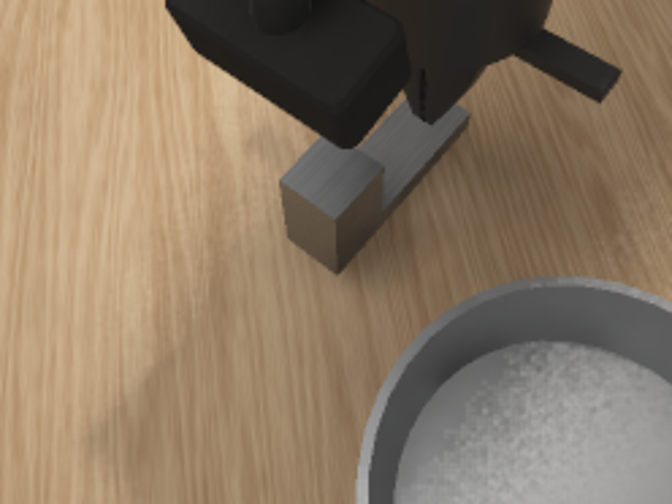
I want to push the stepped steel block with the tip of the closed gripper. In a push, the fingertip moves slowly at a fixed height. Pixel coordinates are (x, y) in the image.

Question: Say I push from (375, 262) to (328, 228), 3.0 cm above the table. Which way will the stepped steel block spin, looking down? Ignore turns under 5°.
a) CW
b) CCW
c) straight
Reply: a
